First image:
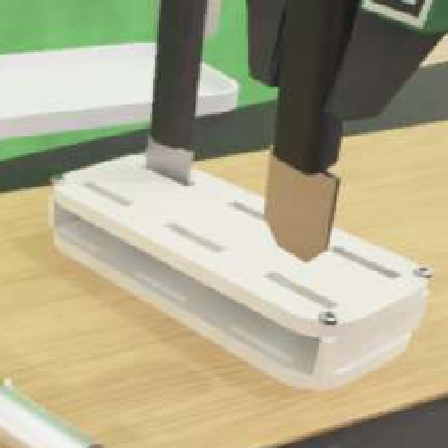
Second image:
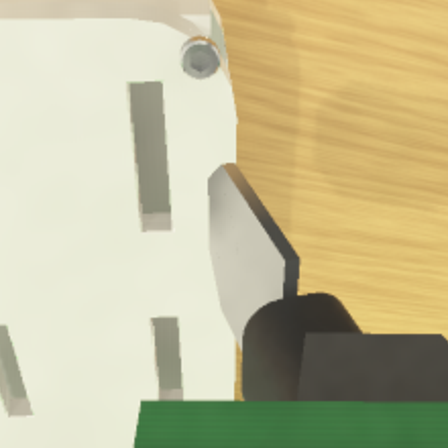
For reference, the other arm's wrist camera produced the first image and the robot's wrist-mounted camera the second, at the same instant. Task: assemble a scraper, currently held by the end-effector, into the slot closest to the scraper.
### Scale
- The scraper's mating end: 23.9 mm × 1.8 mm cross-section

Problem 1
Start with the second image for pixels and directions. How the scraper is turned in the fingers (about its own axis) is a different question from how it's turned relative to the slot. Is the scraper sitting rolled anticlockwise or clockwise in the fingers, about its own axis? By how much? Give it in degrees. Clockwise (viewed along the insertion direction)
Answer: 2 degrees clockwise
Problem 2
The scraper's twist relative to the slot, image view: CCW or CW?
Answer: CW
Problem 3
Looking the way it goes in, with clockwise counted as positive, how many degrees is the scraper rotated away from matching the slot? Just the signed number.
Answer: +2
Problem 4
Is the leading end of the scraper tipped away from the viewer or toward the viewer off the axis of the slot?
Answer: away
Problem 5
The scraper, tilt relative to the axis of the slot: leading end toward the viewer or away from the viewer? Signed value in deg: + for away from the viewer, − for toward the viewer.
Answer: +6
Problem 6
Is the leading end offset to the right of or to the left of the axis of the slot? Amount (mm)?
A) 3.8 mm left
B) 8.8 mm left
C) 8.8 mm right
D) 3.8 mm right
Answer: C
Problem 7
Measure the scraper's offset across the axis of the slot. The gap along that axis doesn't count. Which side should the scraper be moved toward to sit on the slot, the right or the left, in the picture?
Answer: left
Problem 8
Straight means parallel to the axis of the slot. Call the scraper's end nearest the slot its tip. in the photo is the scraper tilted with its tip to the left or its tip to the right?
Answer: left
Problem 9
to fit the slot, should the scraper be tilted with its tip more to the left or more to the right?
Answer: right
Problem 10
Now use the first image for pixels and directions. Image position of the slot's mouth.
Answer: (299, 289)
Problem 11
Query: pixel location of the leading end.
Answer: (292, 253)
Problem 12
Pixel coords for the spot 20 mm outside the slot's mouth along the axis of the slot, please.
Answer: (312, 231)
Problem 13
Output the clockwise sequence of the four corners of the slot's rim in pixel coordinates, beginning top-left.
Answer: (261, 275), (272, 270), (339, 304), (329, 309)
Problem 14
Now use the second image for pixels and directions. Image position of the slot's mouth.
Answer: (151, 163)
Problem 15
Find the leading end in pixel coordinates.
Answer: (211, 213)
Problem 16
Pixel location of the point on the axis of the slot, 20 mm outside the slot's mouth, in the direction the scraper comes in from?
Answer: (152, 240)
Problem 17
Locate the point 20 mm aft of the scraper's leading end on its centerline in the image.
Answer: (254, 288)
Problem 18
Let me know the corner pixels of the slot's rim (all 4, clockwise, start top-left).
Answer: (126, 83), (162, 82), (172, 231), (142, 232)
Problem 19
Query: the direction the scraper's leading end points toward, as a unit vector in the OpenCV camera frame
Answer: [-0.33, -0.64, 0.69]
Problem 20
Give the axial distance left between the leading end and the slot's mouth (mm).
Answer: 15.4
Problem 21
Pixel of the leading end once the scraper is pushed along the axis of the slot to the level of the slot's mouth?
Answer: (205, 157)
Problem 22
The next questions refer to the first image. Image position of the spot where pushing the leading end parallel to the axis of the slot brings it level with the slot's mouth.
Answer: (283, 298)
